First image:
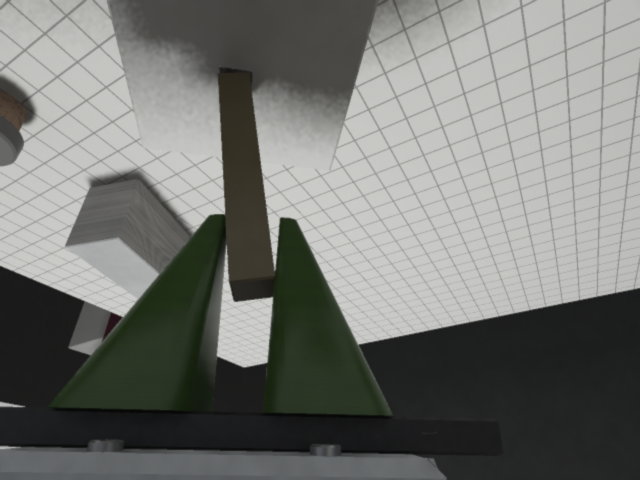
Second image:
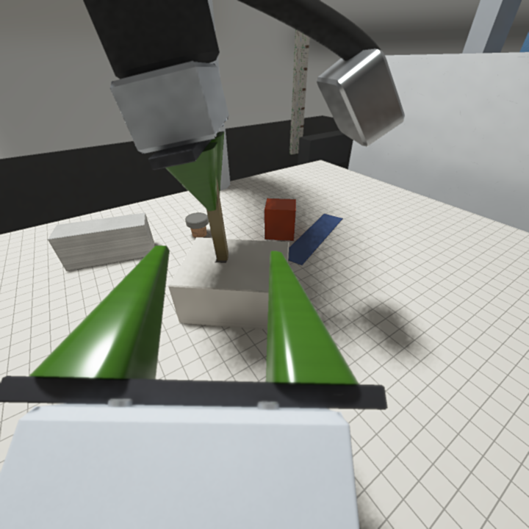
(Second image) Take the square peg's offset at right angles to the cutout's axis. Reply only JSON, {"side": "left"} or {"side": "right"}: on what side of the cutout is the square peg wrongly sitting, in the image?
{"side": "right"}
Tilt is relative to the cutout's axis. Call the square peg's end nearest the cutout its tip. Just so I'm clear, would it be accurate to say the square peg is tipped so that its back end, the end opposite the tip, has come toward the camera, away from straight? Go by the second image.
Yes
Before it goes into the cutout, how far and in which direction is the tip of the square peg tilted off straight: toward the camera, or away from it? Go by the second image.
9.1° away from the camera
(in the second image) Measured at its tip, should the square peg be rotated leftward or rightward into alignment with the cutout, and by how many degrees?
Leftward, 2.1°
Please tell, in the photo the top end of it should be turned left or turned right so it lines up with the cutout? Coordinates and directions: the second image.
right
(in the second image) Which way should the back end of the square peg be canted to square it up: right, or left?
It should be canted right.
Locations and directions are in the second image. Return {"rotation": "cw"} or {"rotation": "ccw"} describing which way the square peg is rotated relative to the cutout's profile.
{"rotation": "ccw"}
